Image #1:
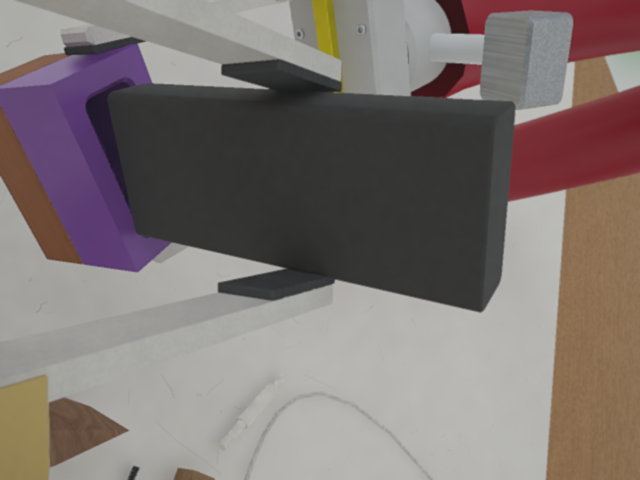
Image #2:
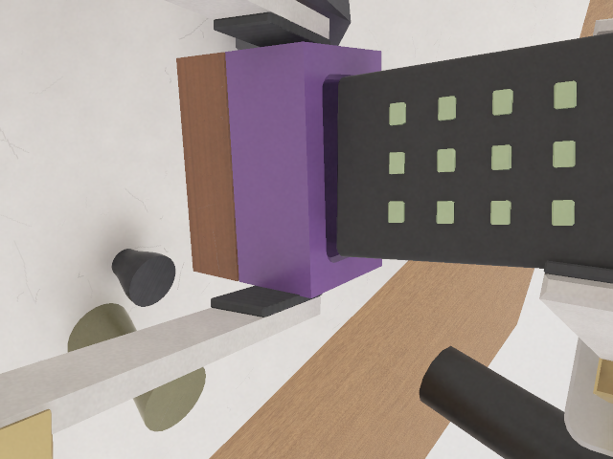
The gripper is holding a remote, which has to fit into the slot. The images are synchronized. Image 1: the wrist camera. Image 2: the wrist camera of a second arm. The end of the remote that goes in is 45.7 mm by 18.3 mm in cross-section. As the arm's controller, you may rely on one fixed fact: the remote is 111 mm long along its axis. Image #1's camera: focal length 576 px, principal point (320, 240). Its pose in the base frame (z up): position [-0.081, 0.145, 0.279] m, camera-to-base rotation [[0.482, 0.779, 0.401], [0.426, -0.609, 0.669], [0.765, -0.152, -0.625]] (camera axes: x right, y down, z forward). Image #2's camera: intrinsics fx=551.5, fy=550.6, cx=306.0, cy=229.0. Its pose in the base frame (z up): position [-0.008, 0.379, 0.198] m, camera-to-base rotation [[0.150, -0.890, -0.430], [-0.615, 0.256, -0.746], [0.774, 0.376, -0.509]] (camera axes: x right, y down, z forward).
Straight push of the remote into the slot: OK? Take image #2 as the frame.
No. Swing the remote's rear end 5° toward the bottom of the picture and 2° toward the viewer, pivoting on its tip. Roll it 10° anticlockwise, as seen from its rear end. Then slide it straight in.
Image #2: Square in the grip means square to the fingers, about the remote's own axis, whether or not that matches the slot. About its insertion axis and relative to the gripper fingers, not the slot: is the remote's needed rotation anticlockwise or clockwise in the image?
clockwise
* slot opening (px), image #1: (137, 160)
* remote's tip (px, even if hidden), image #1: (143, 160)
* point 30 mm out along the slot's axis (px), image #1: (211, 161)
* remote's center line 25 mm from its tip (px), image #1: (204, 169)
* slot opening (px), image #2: (348, 169)
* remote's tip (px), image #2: (354, 169)
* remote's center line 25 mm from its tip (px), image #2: (445, 164)
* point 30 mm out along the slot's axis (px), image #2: (454, 174)
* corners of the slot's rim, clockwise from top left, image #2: (324, 78), (366, 80), (367, 245), (329, 260)
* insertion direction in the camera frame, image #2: [-0.78, -0.11, 0.61]
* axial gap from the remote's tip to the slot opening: 2.2 mm
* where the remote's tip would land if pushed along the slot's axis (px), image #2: (347, 168)
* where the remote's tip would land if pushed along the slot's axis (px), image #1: (138, 160)
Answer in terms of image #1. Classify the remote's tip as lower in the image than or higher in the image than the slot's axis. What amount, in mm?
0.0 mm
